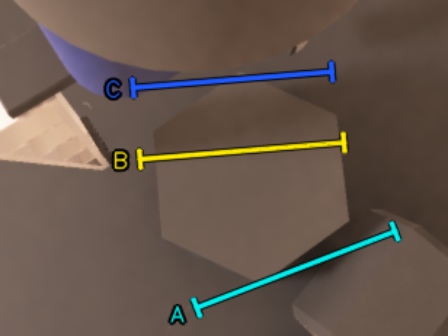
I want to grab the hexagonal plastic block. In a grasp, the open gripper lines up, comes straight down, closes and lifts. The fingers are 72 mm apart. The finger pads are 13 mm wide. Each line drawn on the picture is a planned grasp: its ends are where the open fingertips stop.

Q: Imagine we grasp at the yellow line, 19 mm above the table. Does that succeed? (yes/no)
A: yes
